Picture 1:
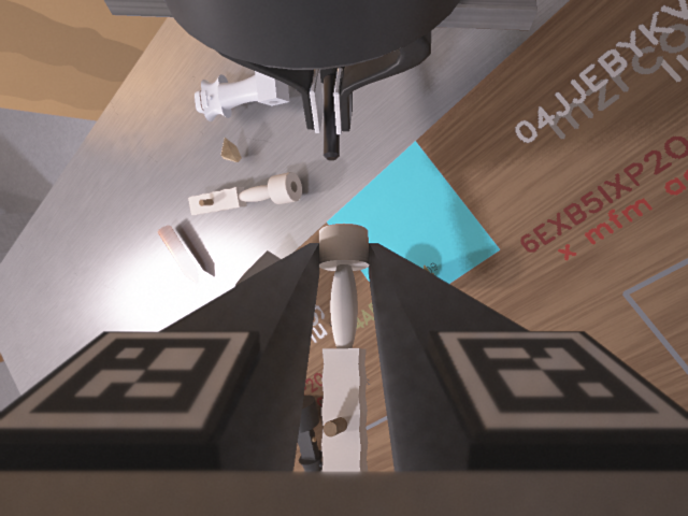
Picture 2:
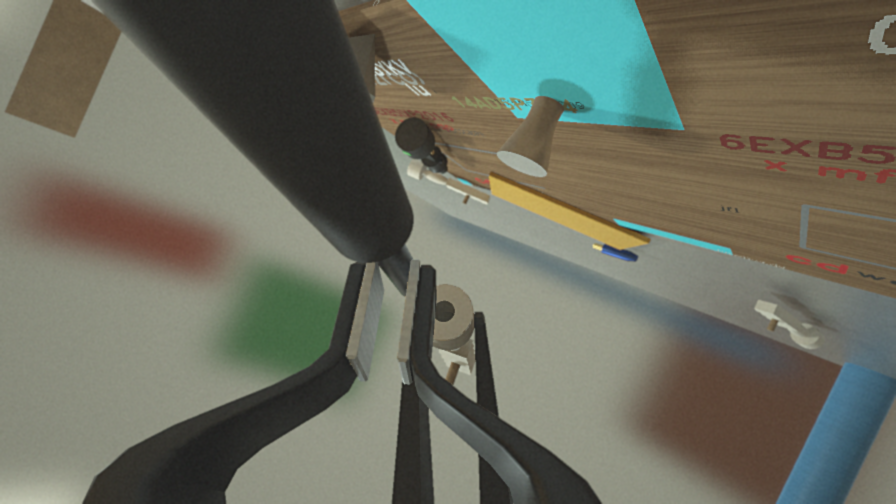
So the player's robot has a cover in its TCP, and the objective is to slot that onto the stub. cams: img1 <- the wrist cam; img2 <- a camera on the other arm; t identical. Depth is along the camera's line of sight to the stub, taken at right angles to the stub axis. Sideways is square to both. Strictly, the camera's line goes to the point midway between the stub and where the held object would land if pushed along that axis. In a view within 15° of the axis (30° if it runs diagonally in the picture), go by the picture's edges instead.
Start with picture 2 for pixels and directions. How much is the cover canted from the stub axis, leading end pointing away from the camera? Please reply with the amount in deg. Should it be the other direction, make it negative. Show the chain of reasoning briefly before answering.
Leading end at (443, 311)
50 mm back along its center line: (456, 348)
If it were straight, that would be at (455, 337)
The difference has a component of 10.2 px nearer to the camera
At about 2.42 px/mm, that's 10.2 / 2.42 = 4.2 mm
Its back end leans asin(4.2 / 50) = 5° that way, so its leading end points further from the camera
=> 5
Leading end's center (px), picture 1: (343, 231)
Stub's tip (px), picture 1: (331, 158)
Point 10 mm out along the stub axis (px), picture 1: (331, 184)
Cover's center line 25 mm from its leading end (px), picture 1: (344, 300)
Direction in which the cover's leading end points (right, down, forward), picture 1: [-0.01, -0.97, 0.25]
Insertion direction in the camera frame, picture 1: [0.00, -0.99, 0.16]
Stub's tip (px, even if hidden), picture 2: (412, 286)
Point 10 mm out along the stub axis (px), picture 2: (419, 297)
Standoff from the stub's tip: 27.5 mm
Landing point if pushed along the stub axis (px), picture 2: (431, 285)
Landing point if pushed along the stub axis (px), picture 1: (343, 159)
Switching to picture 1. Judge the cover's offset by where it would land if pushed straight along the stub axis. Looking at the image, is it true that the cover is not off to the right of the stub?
No
